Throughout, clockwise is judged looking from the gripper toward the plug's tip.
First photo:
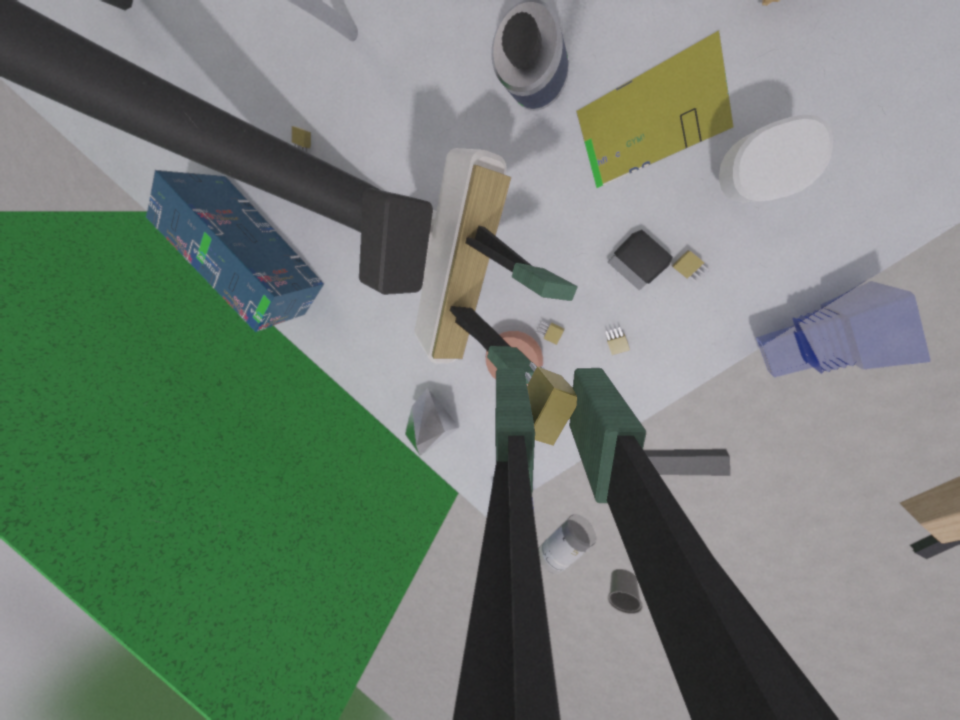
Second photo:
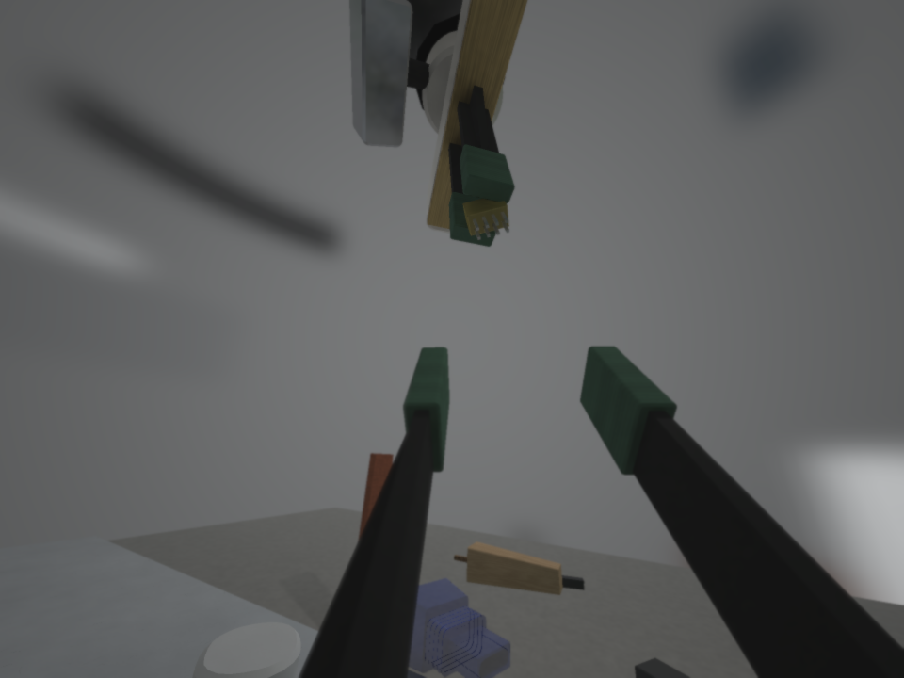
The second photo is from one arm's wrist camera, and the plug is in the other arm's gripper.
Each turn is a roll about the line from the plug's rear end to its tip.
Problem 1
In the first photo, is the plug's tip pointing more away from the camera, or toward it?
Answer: Away

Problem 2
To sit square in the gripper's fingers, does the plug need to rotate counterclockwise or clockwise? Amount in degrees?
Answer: Counterclockwise, 25 deg
